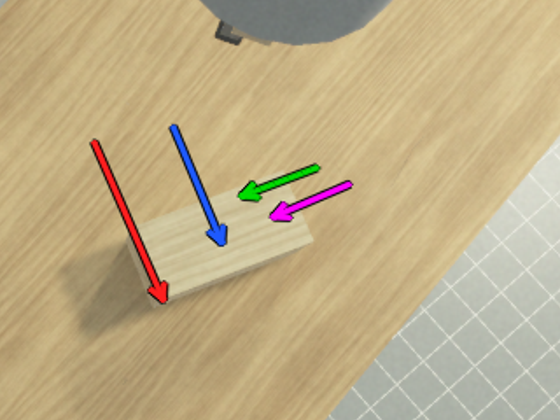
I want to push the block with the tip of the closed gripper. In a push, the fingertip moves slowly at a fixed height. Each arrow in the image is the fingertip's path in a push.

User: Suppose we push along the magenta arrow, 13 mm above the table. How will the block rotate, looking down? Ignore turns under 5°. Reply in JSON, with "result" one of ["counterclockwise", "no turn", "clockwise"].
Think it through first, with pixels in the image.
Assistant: The push goes from (349, 184) to (273, 216).
In the image, it goes mostly left.
The center of mass is at (216, 240).
The push's line passes through the center of mass.
Pushing left, through the center of mass, slides it with almost no turn.
Answer: {"result": "no turn"}
